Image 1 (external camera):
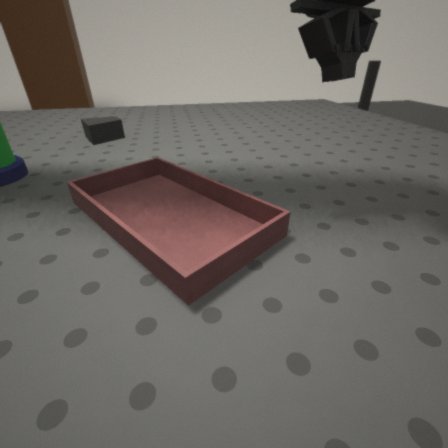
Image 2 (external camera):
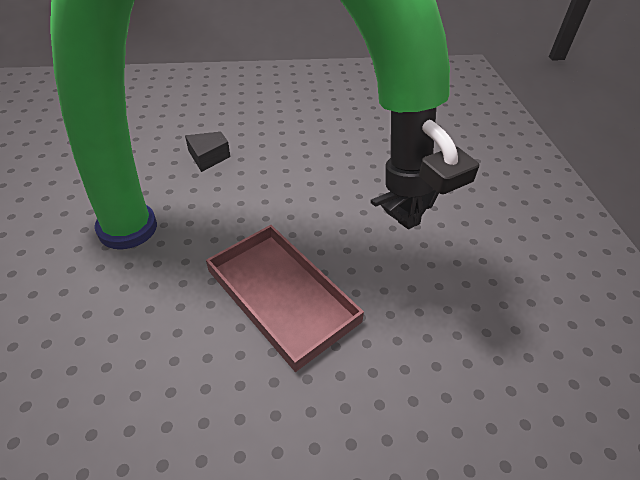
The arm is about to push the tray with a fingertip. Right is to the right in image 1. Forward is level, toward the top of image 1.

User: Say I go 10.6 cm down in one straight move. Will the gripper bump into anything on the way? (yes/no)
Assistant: no
